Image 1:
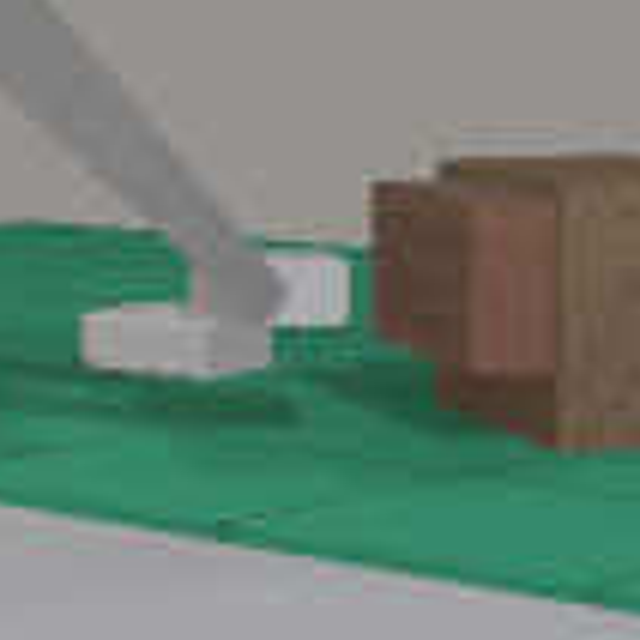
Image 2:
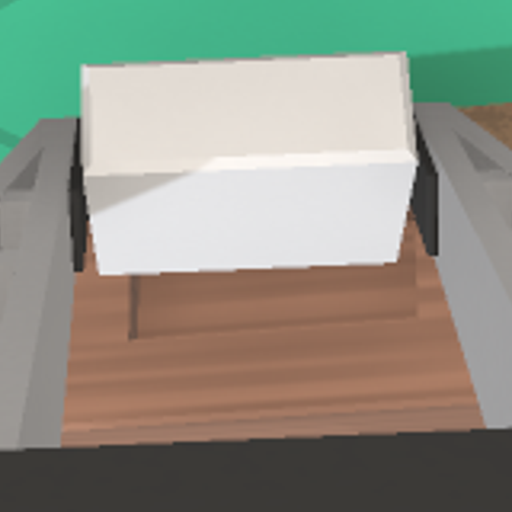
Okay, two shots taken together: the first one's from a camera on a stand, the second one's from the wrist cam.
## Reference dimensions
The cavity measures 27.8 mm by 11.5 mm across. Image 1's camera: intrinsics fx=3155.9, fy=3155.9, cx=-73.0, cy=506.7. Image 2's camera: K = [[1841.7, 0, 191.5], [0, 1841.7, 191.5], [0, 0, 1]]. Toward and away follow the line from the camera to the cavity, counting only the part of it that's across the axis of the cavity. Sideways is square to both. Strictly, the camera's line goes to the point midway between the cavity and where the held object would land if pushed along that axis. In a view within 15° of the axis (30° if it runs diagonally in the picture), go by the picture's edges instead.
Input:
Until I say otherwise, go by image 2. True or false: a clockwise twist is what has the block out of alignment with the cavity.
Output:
False

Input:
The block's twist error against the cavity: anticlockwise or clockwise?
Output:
The twist error is anticlockwise.

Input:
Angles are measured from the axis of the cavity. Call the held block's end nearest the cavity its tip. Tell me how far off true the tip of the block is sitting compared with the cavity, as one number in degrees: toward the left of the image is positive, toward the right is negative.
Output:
11°

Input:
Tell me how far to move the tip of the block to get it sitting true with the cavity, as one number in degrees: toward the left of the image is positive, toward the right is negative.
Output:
-11°

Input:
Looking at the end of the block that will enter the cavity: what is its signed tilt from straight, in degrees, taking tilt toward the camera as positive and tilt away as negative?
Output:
-5°

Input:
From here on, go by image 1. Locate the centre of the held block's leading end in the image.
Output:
(339, 287)

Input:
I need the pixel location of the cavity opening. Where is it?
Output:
(414, 284)

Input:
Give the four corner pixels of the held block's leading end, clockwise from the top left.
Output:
(330, 255), (349, 264), (348, 321), (329, 309)

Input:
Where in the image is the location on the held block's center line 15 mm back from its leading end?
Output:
(241, 287)

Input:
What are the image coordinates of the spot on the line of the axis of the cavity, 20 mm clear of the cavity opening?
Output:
(289, 288)

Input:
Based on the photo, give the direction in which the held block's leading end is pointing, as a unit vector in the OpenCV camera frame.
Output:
[1.00, 0.00, -0.01]

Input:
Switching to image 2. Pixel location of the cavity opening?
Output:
(270, 273)

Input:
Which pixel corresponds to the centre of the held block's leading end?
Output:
(244, 221)

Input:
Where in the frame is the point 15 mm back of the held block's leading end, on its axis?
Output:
(246, 146)

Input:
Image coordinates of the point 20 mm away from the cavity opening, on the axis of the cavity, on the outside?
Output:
(226, 183)

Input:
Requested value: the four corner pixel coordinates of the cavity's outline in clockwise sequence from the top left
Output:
(131, 231), (413, 206), (418, 318), (128, 340)

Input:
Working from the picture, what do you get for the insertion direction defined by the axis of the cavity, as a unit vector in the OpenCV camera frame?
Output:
[0.22, 0.42, 0.88]

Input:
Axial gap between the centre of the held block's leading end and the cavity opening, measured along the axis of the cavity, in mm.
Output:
12.1 mm

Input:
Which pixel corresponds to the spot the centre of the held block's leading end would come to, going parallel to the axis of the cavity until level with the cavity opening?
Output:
(270, 272)

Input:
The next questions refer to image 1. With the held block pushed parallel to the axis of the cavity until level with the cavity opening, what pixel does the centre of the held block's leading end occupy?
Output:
(414, 284)
